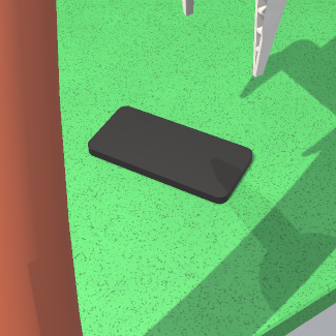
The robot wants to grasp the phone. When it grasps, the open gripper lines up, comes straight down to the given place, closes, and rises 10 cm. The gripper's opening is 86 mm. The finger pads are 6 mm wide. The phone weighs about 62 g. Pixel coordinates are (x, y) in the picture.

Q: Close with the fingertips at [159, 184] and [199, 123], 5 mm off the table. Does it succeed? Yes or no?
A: Yes
